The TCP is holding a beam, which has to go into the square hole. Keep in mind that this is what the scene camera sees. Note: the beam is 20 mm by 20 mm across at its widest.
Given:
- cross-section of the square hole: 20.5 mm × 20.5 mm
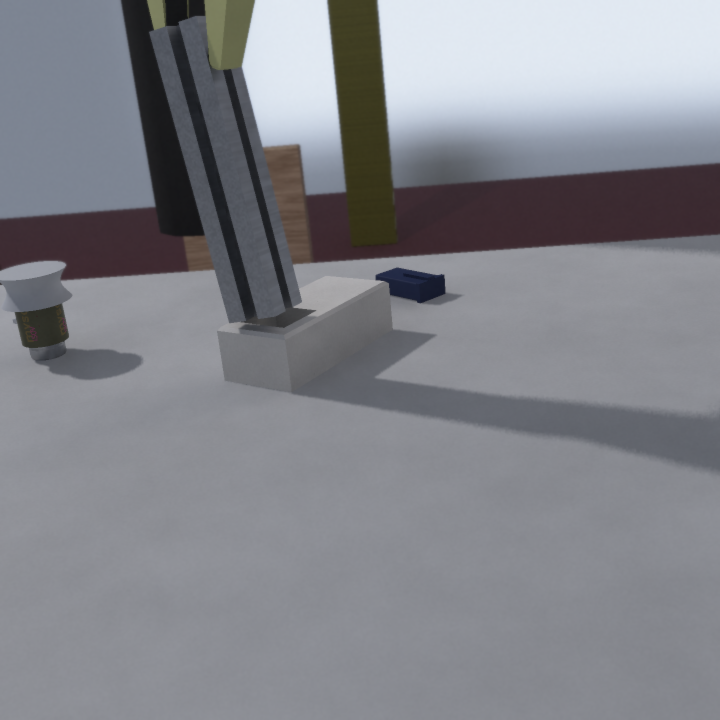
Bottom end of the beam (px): (266, 312)
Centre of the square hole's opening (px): (278, 316)
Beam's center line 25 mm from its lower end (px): (248, 246)
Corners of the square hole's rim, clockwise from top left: (240, 322), (274, 305), (317, 310), (284, 327)
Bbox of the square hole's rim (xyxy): [240, 305, 317, 327]
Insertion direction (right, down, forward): [0.09, 0.93, 0.35]
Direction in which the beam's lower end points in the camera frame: [0.23, 0.95, 0.22]
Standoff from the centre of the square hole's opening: 3.8 mm
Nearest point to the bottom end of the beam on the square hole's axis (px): (277, 306)
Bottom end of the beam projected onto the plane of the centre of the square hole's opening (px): (267, 322)
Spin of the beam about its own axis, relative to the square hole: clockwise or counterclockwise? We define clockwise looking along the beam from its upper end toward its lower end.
Counterclockwise
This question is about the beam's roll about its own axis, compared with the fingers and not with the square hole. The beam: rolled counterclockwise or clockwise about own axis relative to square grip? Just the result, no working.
Counterclockwise
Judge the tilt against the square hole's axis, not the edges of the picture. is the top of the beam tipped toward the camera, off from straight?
no
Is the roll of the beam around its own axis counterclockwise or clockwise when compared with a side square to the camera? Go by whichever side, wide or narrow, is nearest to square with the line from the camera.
Clockwise
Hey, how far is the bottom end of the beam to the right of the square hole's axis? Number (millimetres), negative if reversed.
-4.5
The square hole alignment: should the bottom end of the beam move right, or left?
Right
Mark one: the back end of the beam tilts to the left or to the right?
left
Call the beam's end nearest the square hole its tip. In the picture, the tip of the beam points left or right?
right
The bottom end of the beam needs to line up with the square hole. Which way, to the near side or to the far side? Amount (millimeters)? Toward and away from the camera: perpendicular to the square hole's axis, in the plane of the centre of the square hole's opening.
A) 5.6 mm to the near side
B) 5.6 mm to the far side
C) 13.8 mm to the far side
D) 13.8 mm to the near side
B
